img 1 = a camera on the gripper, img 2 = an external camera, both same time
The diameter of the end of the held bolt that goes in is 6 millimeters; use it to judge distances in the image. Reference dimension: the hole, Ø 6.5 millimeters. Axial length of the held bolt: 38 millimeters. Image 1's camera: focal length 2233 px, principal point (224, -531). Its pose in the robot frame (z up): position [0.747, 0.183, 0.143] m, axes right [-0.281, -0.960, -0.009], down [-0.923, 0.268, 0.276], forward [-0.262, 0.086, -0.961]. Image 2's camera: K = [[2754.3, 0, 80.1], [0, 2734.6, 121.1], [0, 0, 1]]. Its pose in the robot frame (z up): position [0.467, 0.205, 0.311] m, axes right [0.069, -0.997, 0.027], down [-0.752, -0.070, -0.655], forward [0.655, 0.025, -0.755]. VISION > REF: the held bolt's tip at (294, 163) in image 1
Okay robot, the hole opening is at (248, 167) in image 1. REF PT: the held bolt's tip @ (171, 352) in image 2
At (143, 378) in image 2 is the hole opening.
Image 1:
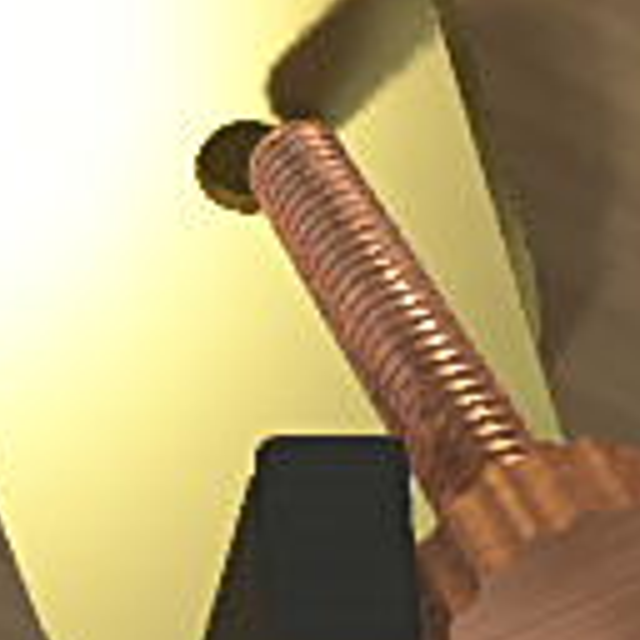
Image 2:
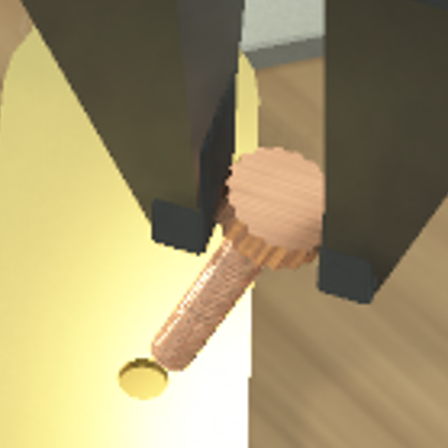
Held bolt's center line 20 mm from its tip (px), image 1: (426, 381)
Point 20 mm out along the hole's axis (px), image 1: (249, 391)
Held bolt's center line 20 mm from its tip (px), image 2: (228, 275)
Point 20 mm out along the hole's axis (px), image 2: (150, 283)
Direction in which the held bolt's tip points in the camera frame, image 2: [-0.32, 0.54, 0.78]
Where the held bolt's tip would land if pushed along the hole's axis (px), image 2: (169, 369)
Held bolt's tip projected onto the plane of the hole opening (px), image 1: (292, 128)
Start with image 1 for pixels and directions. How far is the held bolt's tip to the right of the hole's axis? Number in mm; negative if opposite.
2.7
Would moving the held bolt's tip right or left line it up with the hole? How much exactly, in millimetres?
2.7 mm left
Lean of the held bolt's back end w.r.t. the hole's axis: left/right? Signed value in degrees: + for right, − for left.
18
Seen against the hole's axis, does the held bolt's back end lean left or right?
Right
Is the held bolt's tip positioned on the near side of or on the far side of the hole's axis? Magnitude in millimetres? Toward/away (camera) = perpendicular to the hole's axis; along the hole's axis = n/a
2.6 mm to the near side
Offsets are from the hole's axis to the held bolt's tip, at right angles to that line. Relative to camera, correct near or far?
Far
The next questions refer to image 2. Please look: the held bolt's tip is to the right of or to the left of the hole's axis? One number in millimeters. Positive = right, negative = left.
3.2
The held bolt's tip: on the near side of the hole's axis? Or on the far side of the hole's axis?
Far side
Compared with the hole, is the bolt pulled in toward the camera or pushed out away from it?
Pushed out
